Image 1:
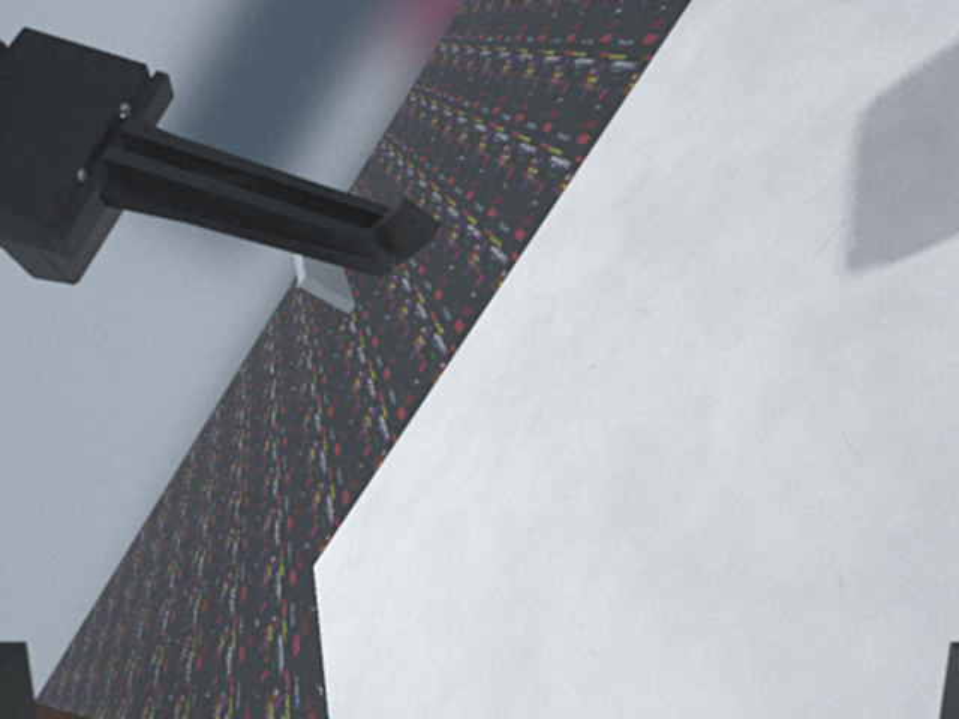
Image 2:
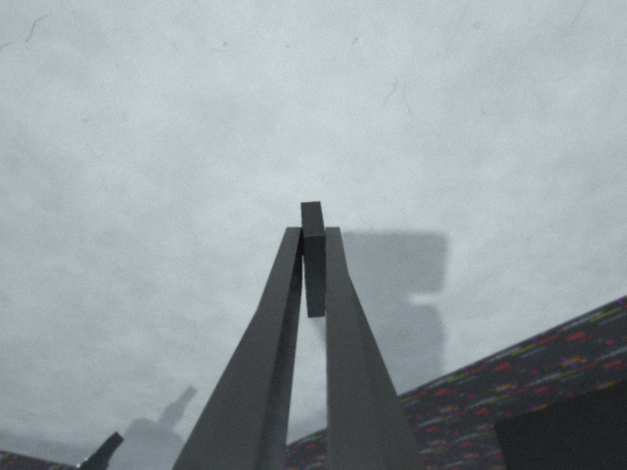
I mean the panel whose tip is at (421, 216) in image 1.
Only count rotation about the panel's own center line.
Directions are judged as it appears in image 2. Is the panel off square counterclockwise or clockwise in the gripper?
Counterclockwise

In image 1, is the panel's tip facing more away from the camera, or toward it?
Toward

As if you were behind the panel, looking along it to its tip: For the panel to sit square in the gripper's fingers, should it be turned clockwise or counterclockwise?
Clockwise
